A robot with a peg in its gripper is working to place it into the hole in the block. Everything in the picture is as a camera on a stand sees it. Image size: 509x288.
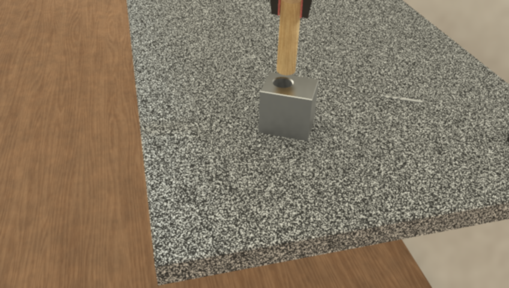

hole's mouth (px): [282, 82]
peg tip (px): [285, 70]
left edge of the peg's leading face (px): [276, 69]
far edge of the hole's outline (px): [283, 77]
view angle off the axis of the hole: 59°
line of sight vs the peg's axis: 58°
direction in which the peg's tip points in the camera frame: [-0.02, 0.76, 0.65]
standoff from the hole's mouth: 12.1 mm
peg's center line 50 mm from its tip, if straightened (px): [288, 28]
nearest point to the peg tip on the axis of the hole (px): [283, 72]
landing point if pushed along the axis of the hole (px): [285, 79]

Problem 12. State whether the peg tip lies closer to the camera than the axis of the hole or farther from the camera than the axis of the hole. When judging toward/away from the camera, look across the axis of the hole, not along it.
farther
